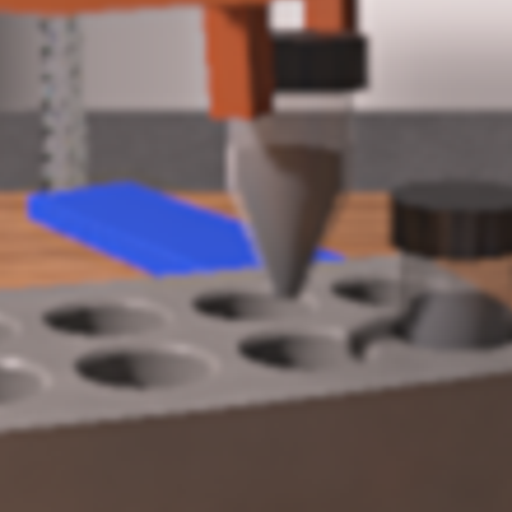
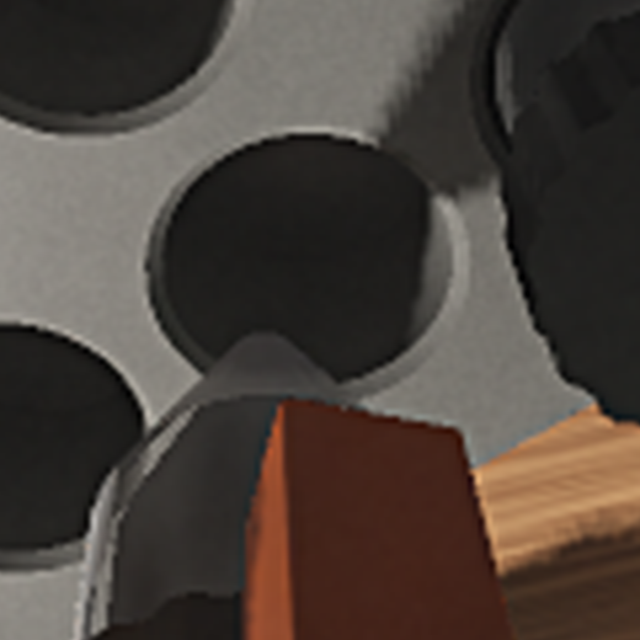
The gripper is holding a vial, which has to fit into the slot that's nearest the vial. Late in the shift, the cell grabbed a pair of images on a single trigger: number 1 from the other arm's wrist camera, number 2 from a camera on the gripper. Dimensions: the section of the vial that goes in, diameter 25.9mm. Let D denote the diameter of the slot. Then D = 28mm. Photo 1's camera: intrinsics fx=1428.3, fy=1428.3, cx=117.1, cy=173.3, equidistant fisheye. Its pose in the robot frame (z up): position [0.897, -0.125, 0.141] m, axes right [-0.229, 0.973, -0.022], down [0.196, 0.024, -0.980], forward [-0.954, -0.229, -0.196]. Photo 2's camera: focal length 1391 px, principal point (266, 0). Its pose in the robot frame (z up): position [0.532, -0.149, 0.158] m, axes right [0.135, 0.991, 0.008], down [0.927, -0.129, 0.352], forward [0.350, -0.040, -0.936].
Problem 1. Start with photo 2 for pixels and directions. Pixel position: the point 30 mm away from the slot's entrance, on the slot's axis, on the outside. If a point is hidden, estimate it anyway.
(322, 487)
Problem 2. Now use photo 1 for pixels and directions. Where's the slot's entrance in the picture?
(307, 347)
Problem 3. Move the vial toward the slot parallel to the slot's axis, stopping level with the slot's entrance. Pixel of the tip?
(286, 348)
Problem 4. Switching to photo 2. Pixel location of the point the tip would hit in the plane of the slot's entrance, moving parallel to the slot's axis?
(262, 290)
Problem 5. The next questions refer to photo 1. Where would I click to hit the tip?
(286, 296)
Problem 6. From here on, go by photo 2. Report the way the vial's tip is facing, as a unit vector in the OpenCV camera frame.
[-0.02, -0.32, 0.95]
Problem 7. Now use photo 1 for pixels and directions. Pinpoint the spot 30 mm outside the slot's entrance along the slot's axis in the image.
(309, 213)
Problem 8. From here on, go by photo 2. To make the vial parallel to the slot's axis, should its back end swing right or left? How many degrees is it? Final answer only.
Left, 1°
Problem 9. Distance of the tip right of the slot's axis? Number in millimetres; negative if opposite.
-4.4
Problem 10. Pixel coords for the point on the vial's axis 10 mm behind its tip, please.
(265, 435)
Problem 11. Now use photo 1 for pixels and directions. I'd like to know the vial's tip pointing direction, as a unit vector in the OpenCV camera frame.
[-0.01, 0.99, 0.17]
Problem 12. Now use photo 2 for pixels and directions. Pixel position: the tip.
(263, 365)
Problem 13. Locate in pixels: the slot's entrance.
(307, 272)
